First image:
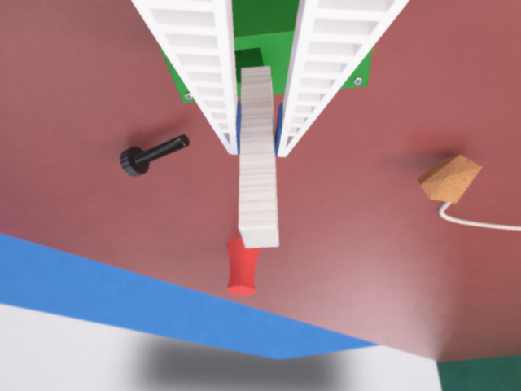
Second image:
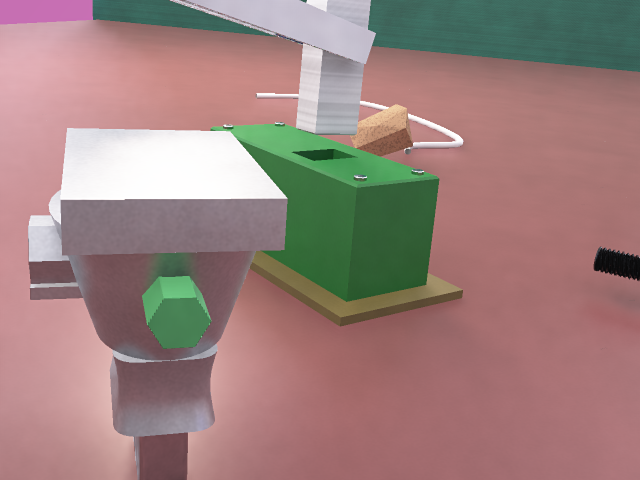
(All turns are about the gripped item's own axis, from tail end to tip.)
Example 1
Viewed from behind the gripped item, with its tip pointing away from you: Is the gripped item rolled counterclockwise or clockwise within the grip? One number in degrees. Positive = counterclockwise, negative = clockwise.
7

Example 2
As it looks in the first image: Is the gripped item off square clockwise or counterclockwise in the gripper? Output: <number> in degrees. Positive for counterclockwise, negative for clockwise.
7

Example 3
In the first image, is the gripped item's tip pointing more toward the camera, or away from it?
away
